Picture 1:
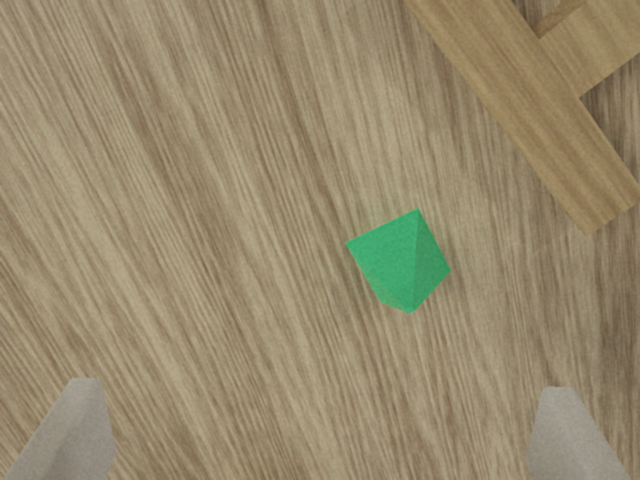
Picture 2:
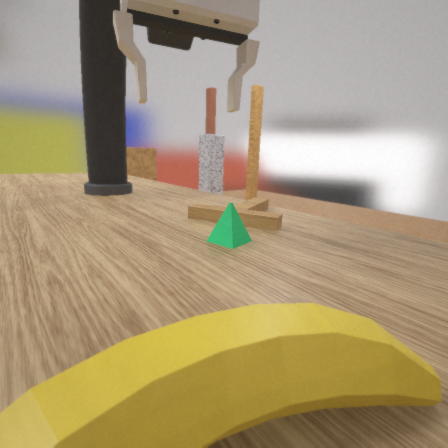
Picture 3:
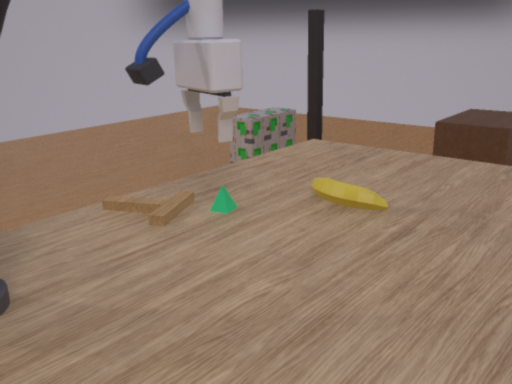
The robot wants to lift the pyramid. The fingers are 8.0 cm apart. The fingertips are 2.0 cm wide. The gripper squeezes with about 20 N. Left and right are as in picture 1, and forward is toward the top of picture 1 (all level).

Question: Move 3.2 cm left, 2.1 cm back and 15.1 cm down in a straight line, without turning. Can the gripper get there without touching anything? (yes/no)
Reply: no
